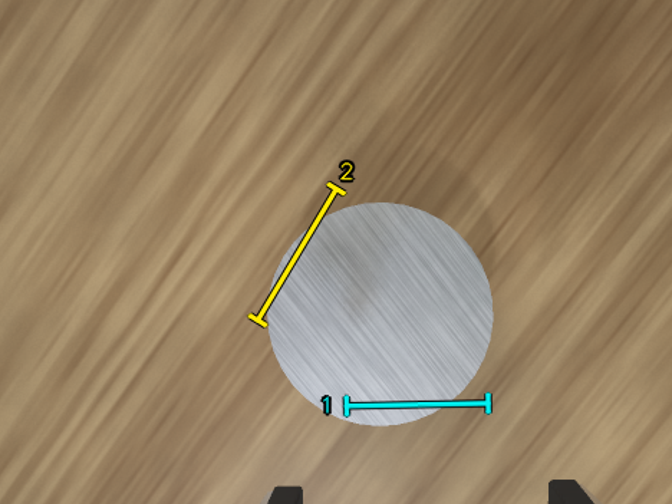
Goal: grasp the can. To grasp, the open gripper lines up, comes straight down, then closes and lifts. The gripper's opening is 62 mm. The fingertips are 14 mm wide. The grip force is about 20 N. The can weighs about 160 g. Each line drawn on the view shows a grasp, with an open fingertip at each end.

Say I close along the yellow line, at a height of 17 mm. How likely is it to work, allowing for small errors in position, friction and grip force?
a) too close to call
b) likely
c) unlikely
c
